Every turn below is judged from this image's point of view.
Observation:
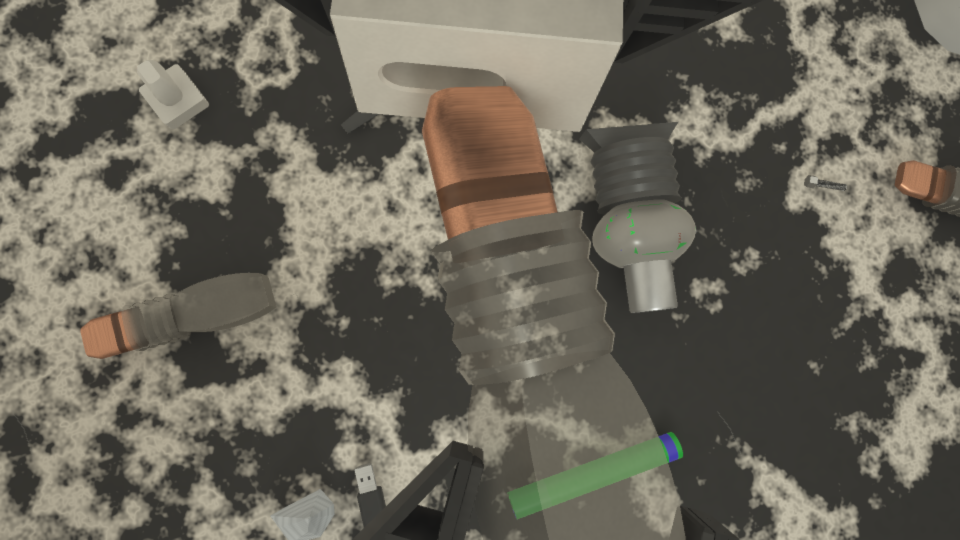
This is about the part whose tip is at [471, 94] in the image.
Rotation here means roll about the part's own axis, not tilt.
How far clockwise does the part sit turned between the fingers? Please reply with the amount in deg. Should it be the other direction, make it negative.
29
